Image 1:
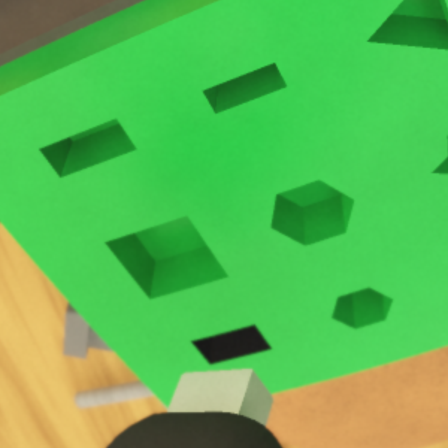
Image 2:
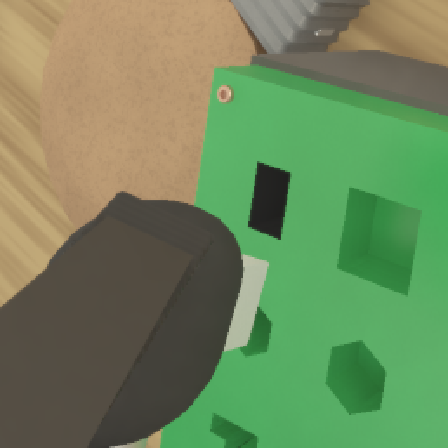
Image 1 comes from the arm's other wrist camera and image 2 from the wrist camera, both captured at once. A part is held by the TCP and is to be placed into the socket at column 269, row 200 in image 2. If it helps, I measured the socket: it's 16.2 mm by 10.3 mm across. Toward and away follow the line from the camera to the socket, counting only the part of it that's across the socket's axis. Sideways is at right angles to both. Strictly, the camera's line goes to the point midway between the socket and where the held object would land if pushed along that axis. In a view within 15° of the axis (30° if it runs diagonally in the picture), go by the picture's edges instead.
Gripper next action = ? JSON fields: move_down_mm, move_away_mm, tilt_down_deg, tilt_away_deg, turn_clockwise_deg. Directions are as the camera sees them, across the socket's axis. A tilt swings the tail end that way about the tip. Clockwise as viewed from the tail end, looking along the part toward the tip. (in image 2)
{"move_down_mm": -16.7, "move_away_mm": 10.4, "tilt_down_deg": 9, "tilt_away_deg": 11, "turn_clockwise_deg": 2}
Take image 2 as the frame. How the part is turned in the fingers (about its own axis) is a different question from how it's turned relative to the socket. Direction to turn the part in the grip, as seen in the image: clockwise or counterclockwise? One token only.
clockwise
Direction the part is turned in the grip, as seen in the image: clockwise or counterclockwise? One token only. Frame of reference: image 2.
counterclockwise
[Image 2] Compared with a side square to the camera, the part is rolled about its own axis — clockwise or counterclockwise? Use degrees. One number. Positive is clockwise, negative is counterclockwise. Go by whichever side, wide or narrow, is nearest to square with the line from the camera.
24
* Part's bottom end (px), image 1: (228, 384)
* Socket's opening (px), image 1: (231, 345)
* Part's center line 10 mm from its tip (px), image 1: (213, 428)
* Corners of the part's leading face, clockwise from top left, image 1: (185, 372), (252, 368), (272, 395), (207, 398)
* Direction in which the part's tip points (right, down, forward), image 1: [0.30, -0.55, 0.78]
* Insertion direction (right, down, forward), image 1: [0.06, -0.54, 0.84]
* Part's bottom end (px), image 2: (239, 295)
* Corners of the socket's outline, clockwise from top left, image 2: (257, 161), (291, 172), (280, 240), (247, 227)
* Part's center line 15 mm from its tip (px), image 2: (182, 307)
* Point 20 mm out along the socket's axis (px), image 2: (199, 221)
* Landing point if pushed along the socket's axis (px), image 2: (323, 258)
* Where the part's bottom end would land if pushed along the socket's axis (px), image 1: (232, 289)
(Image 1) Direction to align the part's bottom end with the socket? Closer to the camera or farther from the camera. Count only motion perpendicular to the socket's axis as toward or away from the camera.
Farther
